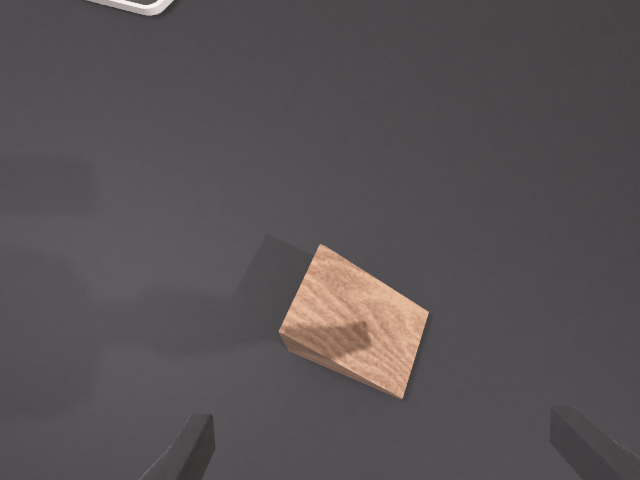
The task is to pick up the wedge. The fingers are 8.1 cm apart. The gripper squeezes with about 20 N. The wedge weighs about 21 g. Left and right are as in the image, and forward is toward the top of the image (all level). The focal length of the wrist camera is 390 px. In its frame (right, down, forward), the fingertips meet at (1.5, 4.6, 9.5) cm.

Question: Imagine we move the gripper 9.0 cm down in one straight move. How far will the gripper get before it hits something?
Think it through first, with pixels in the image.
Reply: Path of the gripper's tip: (379, 427) to (361, 436)
Height above the table: 6.5 cm to -2.4 cm
After 6.3 cm, a finger hits the table at (248, 447).
Answer: About 6.3 cm
